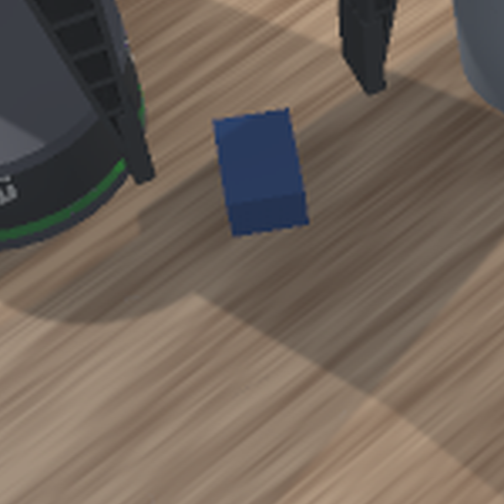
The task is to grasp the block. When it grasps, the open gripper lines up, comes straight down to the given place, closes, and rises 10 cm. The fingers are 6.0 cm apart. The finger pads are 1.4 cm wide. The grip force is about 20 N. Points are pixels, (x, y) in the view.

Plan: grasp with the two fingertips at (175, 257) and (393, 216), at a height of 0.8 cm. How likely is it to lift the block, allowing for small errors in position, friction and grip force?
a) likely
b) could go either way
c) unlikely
b
